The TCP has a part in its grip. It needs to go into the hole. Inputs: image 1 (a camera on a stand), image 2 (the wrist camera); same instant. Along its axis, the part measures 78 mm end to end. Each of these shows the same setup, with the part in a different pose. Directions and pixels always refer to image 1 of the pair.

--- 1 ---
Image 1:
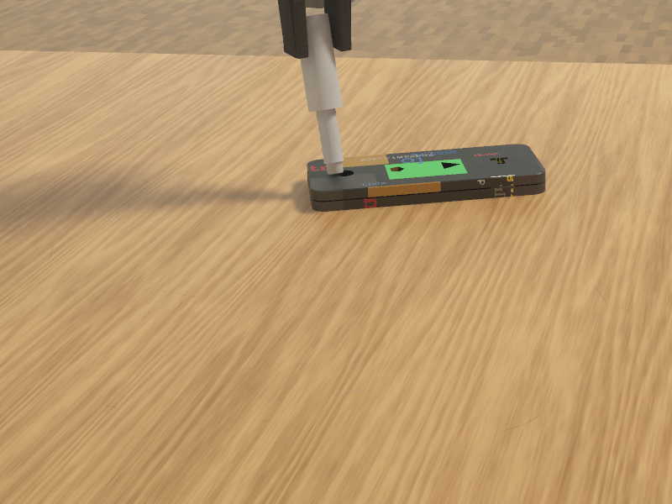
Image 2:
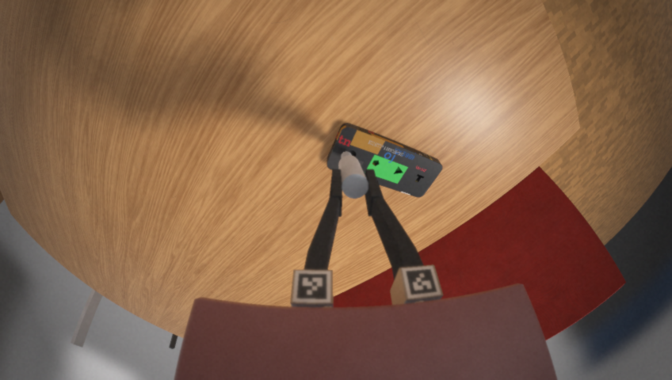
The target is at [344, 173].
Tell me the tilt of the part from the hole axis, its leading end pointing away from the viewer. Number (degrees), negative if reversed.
-15
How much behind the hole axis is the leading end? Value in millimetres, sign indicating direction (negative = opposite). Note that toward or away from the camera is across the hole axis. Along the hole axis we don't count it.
-2
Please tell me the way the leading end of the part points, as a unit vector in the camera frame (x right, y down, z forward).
[0.15, 0.98, 0.14]
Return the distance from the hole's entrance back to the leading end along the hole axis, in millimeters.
1

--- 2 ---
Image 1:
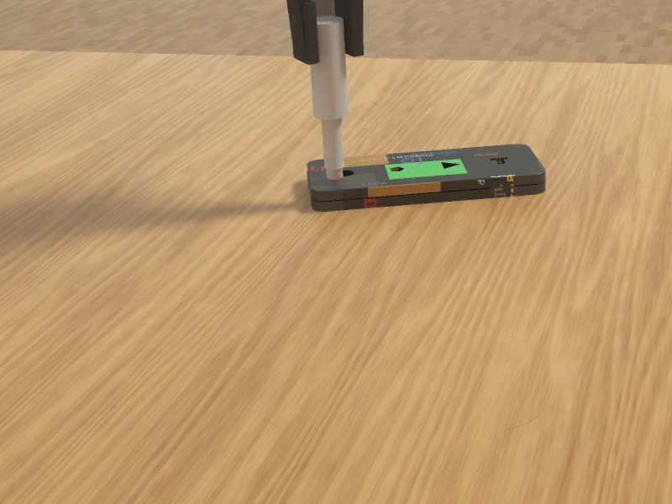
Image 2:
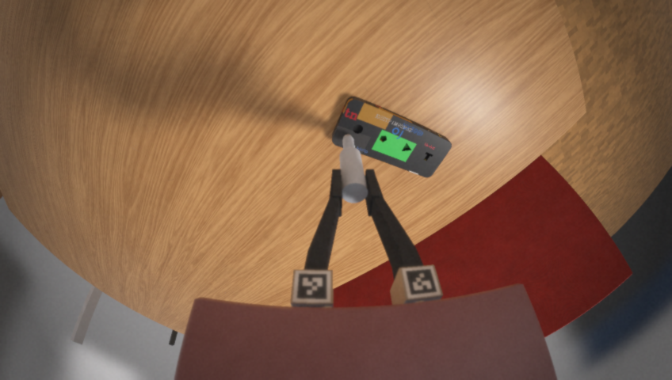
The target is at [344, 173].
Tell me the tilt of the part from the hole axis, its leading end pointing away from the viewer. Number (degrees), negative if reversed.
0
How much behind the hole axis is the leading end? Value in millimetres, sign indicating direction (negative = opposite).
-11
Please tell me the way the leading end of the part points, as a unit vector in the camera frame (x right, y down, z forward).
[0.06, 0.92, 0.39]
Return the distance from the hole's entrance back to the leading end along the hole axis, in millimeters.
2

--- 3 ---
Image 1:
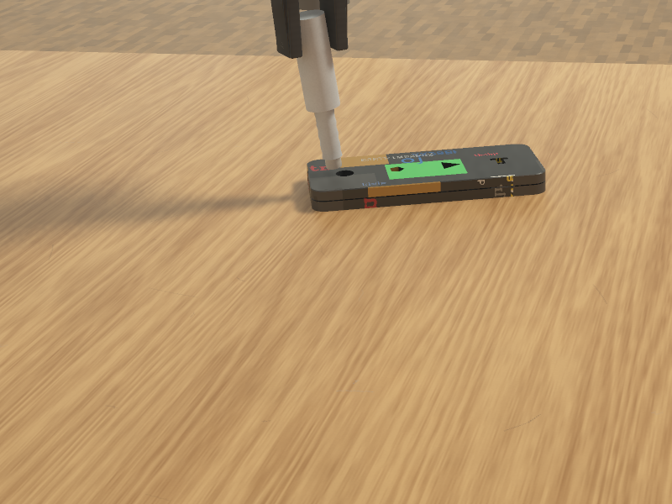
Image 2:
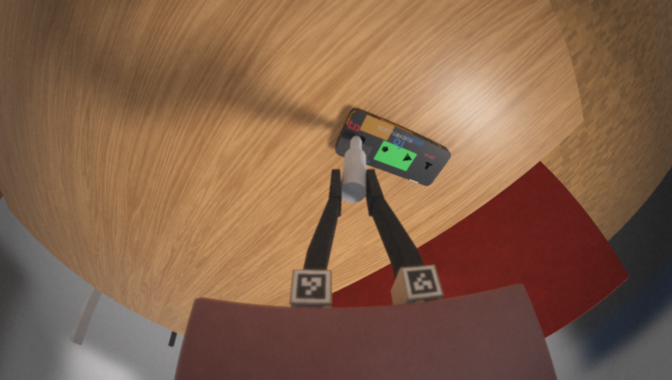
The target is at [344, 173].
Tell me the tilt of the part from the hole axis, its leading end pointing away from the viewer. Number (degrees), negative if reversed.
+2
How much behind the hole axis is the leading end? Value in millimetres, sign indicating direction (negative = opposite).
0
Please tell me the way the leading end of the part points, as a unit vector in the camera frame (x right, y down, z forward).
[0.17, 0.89, 0.42]
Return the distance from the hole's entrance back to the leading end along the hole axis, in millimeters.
4

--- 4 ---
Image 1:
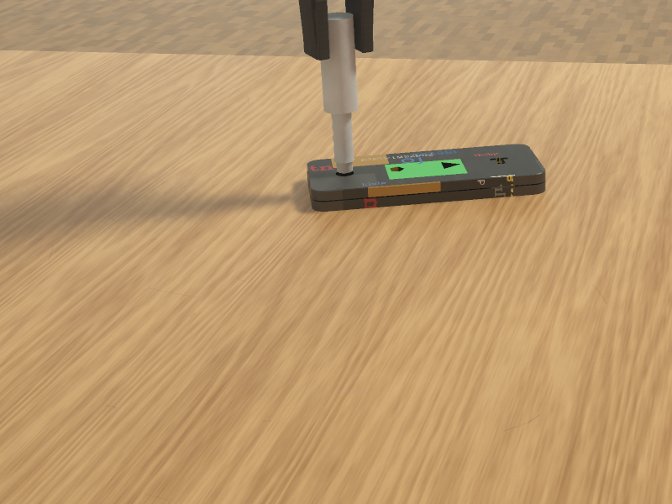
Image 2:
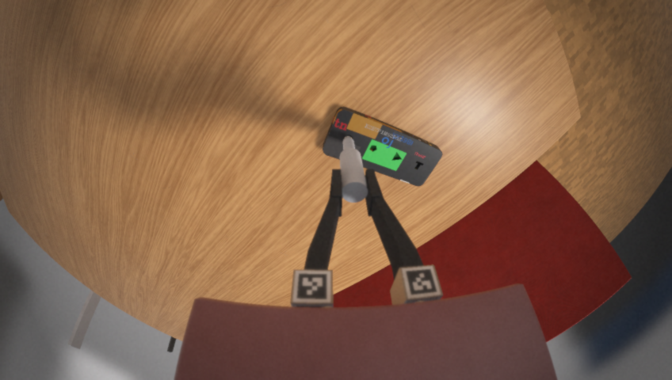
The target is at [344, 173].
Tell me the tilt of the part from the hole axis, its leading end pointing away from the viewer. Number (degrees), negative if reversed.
0
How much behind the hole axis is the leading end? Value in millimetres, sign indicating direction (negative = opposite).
0
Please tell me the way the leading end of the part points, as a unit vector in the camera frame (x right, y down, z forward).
[0.06, 0.92, 0.39]
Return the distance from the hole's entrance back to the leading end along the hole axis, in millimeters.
1

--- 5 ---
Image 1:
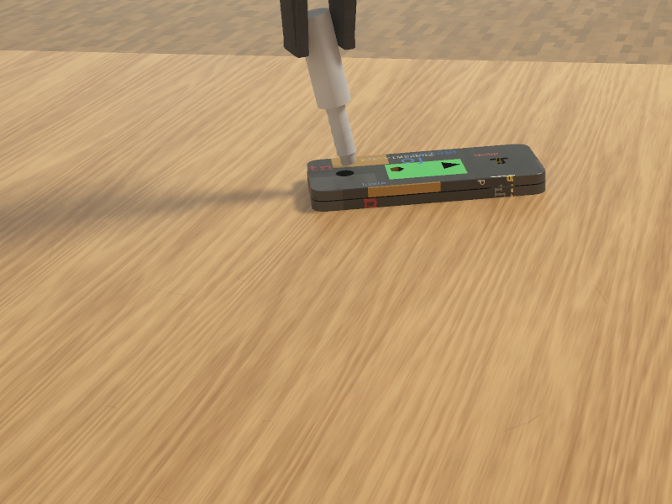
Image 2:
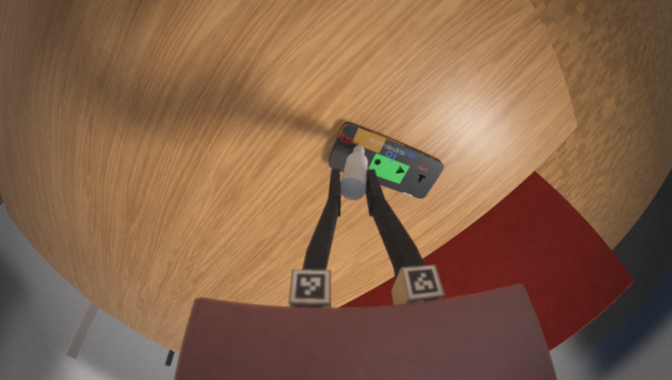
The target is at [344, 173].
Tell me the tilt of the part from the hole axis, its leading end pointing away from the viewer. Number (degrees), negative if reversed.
0
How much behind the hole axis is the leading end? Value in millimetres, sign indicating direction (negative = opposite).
+7
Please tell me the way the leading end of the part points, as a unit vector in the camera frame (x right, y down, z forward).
[0.23, 0.89, 0.38]
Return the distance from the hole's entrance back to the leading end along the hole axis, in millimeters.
3
